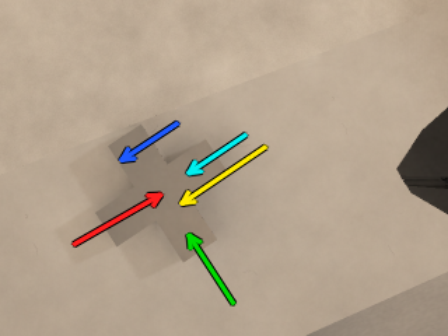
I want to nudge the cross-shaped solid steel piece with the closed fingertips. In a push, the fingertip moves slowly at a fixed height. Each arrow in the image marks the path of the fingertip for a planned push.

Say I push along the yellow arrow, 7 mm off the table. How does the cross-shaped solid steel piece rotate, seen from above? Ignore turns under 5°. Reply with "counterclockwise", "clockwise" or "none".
clockwise

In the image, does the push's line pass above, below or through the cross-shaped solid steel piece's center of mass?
Below it

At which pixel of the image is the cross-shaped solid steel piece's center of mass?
[162, 192]

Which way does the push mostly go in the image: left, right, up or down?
left

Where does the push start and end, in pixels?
From [265, 147] to [182, 203]
